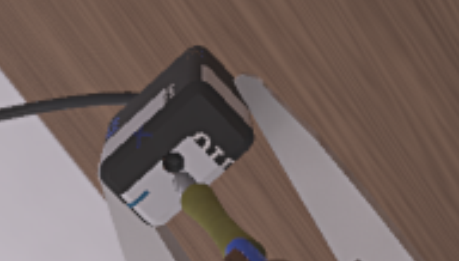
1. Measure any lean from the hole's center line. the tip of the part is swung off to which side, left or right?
left
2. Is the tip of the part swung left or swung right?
It's swung left.
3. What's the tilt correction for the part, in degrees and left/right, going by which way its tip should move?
14.8° right
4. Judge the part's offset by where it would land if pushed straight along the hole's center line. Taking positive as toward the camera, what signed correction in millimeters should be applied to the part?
-0.7 mm
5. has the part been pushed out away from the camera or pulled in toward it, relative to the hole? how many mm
pulled in toward the camera, 0.7 mm
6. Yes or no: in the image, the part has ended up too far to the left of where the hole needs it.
No
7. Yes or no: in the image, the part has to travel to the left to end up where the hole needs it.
Yes
